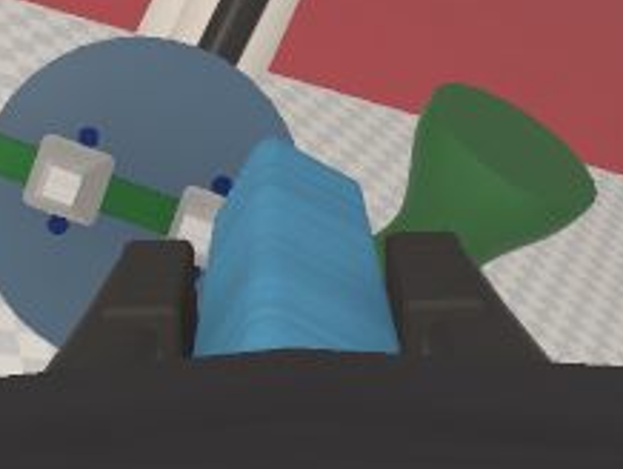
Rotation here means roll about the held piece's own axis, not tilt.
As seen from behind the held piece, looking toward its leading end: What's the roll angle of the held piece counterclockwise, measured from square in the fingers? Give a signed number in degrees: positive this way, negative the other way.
-31

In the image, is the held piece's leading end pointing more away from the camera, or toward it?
away
